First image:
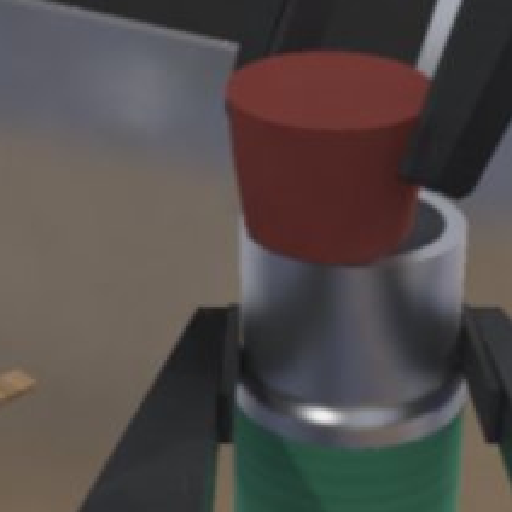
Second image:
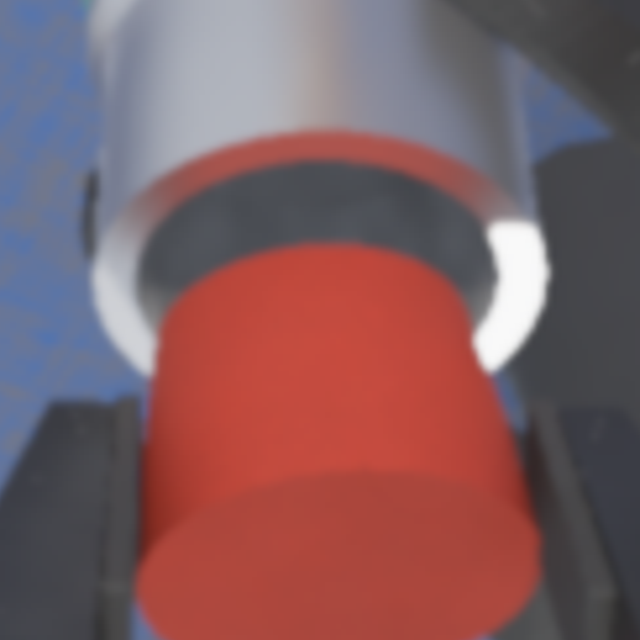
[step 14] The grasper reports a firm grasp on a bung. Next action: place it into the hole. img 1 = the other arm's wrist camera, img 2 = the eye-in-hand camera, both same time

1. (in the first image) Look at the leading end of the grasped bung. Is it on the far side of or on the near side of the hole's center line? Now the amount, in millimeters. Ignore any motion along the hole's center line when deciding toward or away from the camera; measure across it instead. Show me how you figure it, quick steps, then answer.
The first image: leading end at (327, 220), hole at (352, 219)
The second image: leading end at (311, 344), hole at (317, 286)
Let g be the gap along the axis, d the offset away from the first image's camera, and s the offset to the right in the first image
s ≈ -4.2 mm
In the first image it looks -0.3 mm out along the axis: 0.92 g + 0.39 d = -0.3
In the second image it looks 4.9 mm out along the axis: 0.76 g - 0.5 d - 0.41 s = 4.9
Solving: g = 1.4 mm, d = -4.2 mm
=> 4.2 mm to the near side
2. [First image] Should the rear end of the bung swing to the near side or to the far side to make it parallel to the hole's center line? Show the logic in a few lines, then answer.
Leading end at (327, 220)
20 mm back along its center line: (330, 105)
If it were straight, that would be at (329, 101)
The difference has a component of 3.5 px to the near side
At about 1.89 px/mm, that's 3.5 / 1.89 = 1.9 mm
Its rear end leans asin(1.9 / 20) = 5° that way, so its leading end points to the far side
=> Far side
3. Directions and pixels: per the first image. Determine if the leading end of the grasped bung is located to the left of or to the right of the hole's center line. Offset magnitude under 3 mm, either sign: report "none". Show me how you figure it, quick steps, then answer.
Leading end at (327, 220), hole at (352, 219)
Gap along the axis ≈ 1.4 mm
Pushed straight in, it lands at (326, 228)
Its miss has a component of 25.6 px left
Scale that way ≈ 6.09 px/mm
Offset = 25.6 / 6.09 = 4.2 mm
=> Left
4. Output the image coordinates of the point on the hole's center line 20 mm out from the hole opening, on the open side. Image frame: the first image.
(355, 103)
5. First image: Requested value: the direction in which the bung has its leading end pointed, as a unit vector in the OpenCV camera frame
[-0.01, 0.88, 0.48]
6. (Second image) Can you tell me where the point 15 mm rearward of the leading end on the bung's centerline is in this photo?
(329, 495)
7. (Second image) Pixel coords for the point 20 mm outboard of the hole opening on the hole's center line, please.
(324, 482)
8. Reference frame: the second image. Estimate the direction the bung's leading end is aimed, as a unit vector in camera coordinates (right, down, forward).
[-0.06, -0.77, 0.63]
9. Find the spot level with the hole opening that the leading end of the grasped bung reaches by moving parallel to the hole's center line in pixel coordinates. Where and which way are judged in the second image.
(311, 331)
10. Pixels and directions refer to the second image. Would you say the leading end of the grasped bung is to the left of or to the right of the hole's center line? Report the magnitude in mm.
0.7 mm left
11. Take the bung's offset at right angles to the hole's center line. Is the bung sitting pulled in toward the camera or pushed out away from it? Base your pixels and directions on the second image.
Pushed out away from the camera, 5.8 mm.
